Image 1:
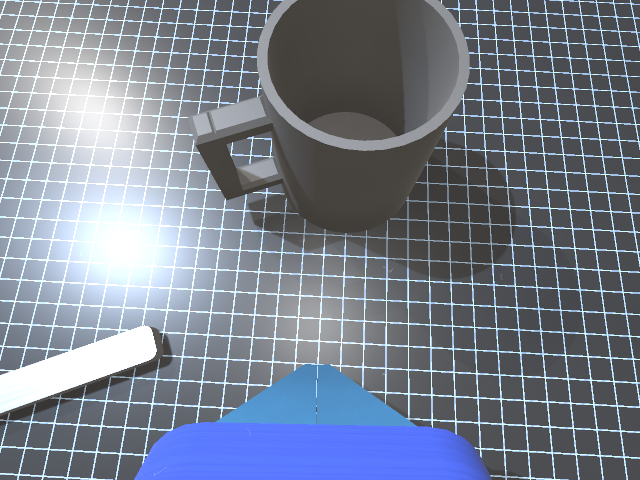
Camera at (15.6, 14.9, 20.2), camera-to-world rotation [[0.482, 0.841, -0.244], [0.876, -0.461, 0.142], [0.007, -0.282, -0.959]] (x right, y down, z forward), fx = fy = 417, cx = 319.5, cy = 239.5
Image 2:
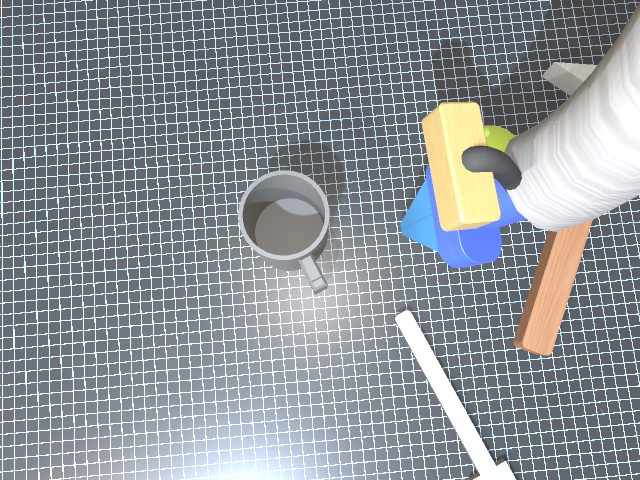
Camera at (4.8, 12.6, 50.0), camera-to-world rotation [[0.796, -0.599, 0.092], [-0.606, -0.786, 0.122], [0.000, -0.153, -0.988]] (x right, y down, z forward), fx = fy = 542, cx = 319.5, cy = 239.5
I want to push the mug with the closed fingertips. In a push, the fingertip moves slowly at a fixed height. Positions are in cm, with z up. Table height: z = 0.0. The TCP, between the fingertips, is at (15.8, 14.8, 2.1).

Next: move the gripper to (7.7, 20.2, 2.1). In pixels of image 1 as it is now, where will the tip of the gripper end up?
(334, 156)

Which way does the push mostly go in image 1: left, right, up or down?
up

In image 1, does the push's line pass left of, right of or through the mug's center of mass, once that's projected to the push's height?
Through it

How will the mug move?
It slides along with almost no turn.

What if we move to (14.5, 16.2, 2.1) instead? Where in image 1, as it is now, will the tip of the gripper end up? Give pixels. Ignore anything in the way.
(330, 324)

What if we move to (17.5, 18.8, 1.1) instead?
(414, 356)
